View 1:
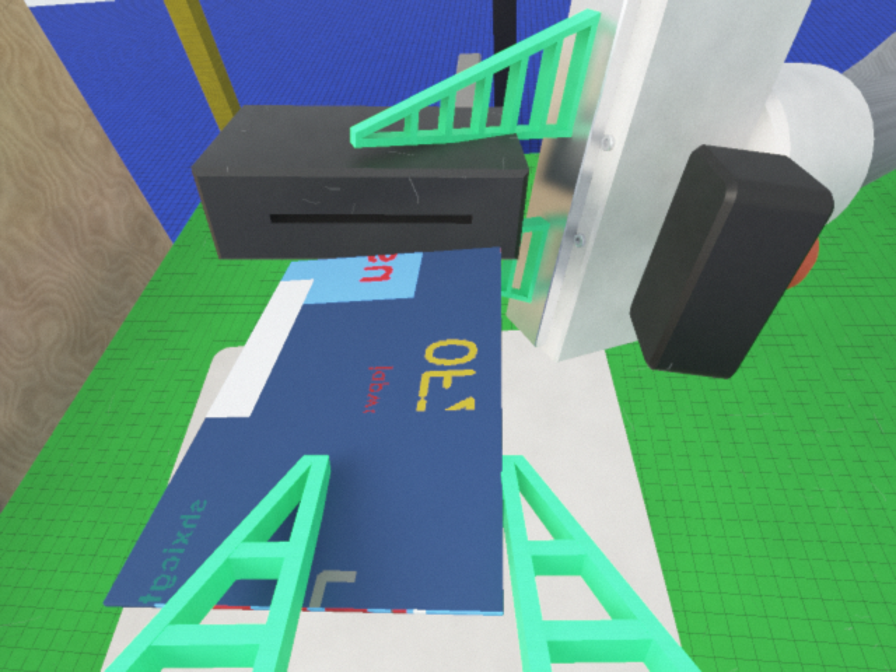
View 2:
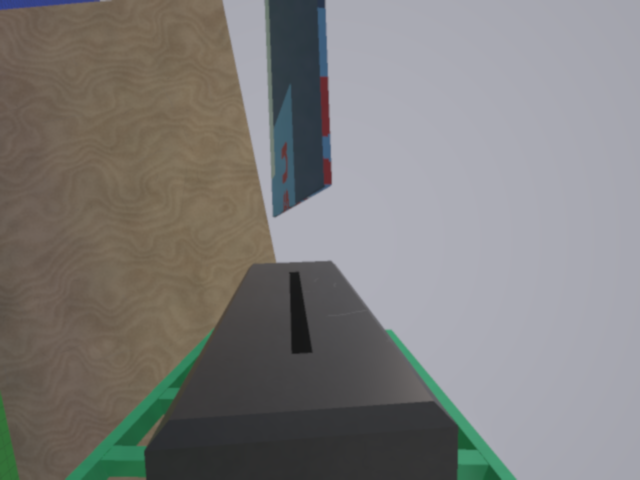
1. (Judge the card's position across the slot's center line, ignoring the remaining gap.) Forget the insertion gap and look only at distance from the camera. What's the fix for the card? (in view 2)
Move it away from the camera.

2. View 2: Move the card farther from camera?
Yes

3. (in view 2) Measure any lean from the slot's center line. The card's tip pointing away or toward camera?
toward

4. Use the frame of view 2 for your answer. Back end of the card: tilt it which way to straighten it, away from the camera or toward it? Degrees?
Toward the camera, 6°
